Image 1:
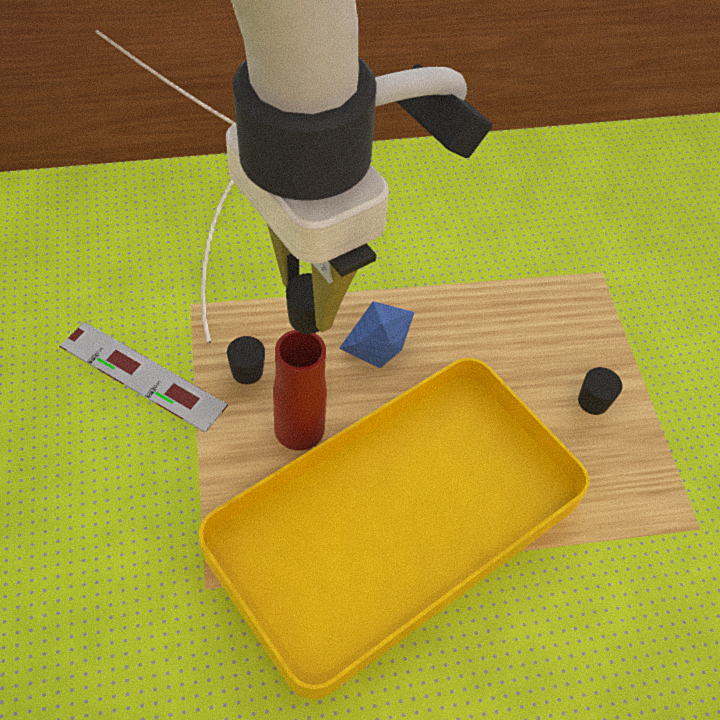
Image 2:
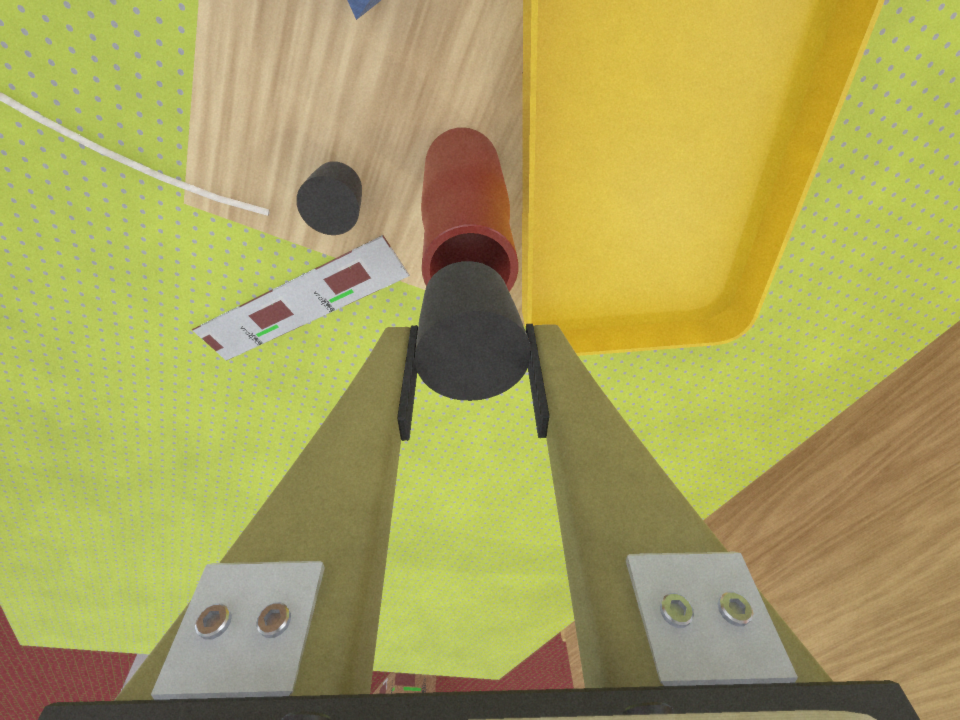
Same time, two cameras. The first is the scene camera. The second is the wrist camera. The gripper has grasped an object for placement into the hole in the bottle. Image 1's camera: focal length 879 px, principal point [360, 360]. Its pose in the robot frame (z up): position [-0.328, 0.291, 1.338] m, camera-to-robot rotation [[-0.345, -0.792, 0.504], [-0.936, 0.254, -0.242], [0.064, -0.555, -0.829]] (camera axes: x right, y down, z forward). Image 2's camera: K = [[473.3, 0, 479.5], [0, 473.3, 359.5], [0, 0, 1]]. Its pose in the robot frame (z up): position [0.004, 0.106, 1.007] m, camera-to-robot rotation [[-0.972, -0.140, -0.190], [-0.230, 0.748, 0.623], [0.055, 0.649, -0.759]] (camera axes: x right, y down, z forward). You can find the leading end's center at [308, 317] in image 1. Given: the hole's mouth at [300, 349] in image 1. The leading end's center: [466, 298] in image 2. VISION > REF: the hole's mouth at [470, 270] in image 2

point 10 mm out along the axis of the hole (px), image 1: [300, 340]
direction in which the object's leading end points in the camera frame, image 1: [-0.08, 0.53, 0.84]
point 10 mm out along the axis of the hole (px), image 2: [471, 286]
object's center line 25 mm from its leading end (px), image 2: [472, 353]
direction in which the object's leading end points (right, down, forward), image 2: [-0.09, -0.65, 0.76]
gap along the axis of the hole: 27.6 mm
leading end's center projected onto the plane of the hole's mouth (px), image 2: [463, 253]
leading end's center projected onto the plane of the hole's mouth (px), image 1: [307, 342]

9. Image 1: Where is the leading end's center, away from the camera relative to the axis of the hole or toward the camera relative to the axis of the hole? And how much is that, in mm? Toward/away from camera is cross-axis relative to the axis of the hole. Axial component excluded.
away, 5.4 mm

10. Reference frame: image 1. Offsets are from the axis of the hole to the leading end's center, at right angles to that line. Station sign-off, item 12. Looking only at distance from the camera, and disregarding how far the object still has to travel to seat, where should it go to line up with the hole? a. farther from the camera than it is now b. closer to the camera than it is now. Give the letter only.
b

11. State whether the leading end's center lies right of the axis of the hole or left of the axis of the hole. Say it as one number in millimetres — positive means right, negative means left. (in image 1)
4.4

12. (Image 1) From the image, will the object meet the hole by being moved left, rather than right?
Yes

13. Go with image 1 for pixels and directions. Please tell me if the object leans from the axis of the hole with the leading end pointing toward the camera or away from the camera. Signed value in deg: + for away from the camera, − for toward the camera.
2
